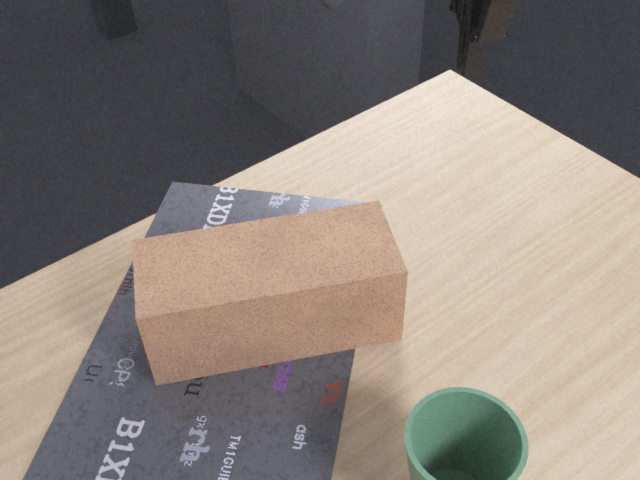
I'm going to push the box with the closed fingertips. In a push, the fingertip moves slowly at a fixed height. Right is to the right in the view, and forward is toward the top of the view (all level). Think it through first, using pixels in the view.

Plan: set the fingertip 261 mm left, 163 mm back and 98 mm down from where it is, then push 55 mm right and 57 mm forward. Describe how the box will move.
Center of mass: [270, 290]
Path: [104, 330] to [194, 268]
Looking along the push, its line passes 42 mm left of the center of mass.
Pushing on the left turns it clockwise.
Answer: It slides, and turns clockwise by about 10° (seen from above).
